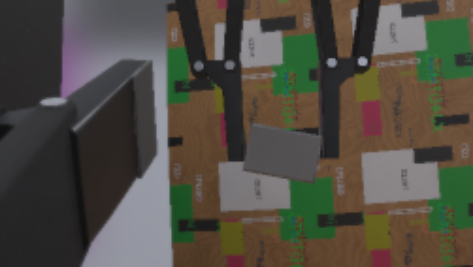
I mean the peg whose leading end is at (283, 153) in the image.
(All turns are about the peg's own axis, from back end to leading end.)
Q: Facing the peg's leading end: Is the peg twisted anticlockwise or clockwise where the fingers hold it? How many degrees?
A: clockwise, 12 deg
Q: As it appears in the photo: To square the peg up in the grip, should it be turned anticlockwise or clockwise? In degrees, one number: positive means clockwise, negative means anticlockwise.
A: -12
